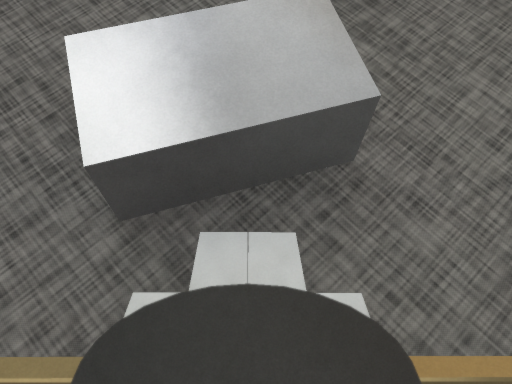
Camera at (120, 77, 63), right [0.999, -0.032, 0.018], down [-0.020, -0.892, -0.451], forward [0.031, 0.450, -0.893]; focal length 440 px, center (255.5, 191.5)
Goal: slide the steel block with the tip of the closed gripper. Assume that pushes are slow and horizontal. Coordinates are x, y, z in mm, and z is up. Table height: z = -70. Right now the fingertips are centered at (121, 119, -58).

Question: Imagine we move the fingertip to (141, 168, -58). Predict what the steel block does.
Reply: It slides, and turns counterclockwise by about 25° (seen from above).

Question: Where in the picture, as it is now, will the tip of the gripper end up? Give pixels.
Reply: (303, 112)

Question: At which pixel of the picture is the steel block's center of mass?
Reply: (221, 103)

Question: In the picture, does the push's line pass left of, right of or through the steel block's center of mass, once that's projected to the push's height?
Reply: Right of it

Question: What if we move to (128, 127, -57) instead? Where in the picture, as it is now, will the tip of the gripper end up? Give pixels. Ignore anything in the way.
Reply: (271, 224)
